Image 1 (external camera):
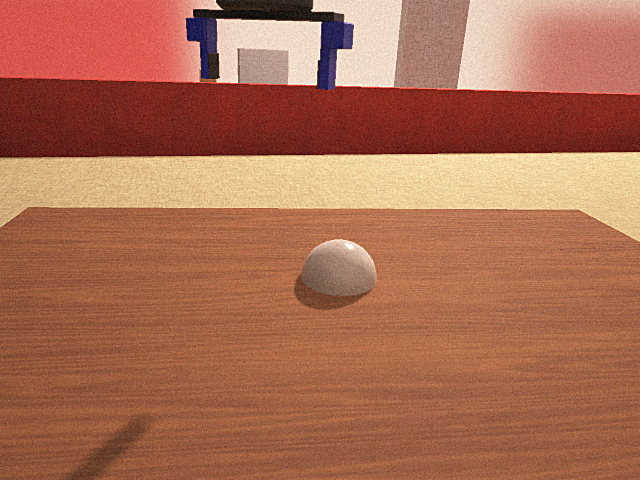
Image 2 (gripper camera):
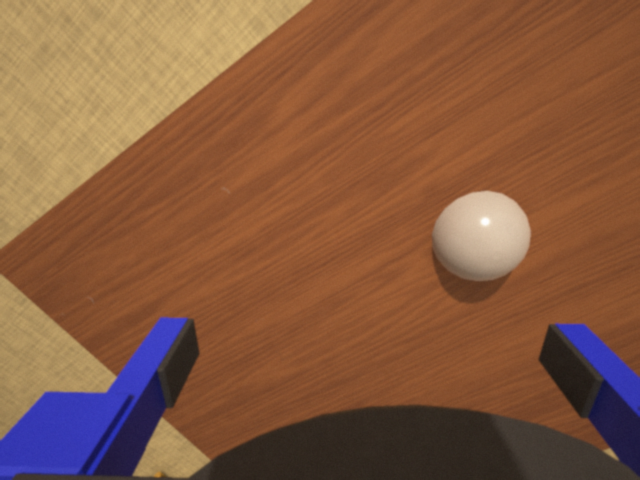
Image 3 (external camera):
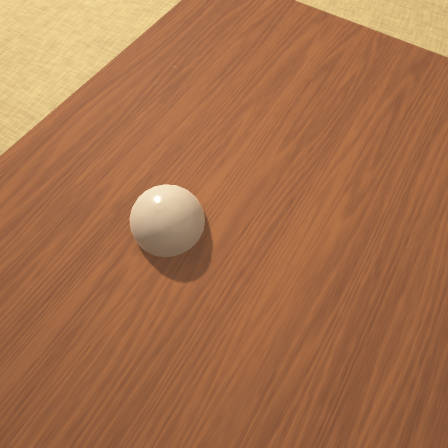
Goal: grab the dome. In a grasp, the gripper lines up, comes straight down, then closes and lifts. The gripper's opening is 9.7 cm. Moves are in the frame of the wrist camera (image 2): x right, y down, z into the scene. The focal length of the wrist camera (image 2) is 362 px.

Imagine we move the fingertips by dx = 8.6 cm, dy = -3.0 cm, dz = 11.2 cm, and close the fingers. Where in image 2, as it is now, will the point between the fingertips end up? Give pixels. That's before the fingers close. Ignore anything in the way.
(488, 236)

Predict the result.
It slips out of the fingers as they lift.

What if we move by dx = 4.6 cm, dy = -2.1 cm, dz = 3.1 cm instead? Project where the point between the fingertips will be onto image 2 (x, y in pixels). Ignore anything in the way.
(480, 257)

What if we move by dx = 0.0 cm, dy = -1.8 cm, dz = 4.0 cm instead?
(353, 265)

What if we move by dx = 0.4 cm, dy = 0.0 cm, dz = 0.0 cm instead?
(382, 338)

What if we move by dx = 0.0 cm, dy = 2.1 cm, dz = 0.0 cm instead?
(367, 413)

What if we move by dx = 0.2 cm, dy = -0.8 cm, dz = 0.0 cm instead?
(374, 309)

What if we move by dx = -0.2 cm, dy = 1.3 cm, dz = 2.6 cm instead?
(350, 354)

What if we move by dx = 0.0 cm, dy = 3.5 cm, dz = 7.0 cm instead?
(347, 372)

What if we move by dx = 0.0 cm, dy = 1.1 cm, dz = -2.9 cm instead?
(385, 432)
